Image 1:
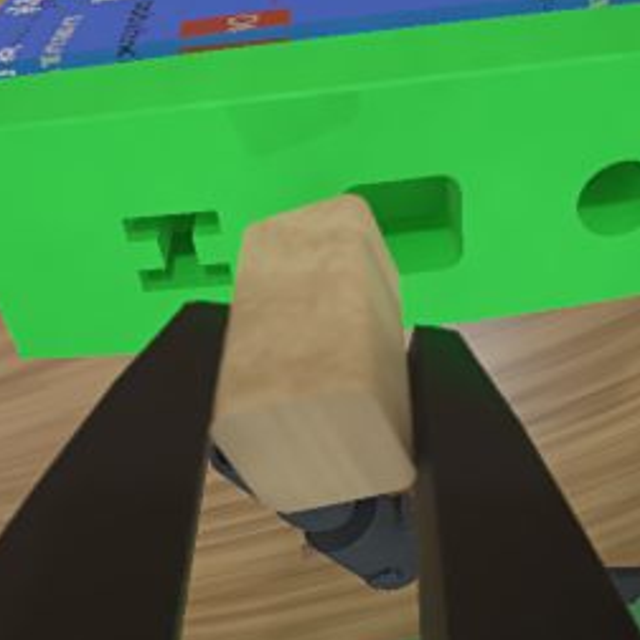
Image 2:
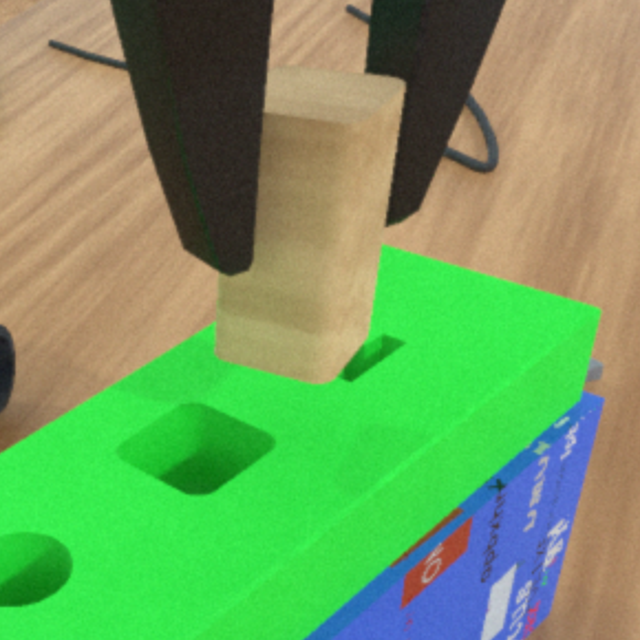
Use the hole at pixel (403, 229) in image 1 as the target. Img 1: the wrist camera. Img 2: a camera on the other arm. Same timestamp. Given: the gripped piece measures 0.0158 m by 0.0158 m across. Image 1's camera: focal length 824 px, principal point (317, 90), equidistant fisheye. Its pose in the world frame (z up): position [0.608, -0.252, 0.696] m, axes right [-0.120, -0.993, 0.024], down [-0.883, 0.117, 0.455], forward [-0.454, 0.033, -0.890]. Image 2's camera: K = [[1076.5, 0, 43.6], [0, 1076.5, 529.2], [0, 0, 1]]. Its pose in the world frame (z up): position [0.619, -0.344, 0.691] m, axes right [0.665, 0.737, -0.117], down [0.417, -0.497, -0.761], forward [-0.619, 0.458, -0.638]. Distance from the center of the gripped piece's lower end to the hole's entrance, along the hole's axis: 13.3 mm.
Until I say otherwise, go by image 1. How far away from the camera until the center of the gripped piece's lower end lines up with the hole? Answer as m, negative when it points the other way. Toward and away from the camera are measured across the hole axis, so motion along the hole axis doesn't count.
0.0071
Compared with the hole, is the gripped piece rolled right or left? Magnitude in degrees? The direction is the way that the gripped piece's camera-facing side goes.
15° left
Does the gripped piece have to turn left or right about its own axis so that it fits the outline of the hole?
right
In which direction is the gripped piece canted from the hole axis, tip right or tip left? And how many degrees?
3° right
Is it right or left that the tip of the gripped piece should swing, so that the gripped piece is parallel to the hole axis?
left
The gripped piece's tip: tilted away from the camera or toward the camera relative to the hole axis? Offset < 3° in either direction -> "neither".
neither
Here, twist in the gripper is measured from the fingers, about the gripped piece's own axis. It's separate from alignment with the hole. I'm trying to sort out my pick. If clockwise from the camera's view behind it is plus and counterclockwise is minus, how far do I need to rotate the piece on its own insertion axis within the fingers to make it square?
29°
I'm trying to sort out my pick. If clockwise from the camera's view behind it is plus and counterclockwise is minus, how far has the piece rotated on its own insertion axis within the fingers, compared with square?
-29°
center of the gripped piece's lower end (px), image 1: (322, 258)
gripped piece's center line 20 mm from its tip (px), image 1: (318, 374)
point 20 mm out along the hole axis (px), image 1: (420, 326)
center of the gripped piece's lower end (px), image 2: (291, 342)
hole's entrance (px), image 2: (195, 446)
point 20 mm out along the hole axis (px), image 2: (190, 314)
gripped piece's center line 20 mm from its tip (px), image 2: (306, 190)
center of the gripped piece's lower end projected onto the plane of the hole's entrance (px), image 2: (288, 428)
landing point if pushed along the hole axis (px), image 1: (319, 197)
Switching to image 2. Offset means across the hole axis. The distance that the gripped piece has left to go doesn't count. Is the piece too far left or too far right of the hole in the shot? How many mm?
Right, 12.4 mm
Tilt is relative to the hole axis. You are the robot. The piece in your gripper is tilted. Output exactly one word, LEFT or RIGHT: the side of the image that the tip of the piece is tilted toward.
LEFT
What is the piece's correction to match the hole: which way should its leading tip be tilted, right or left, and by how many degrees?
Right, 3 degrees
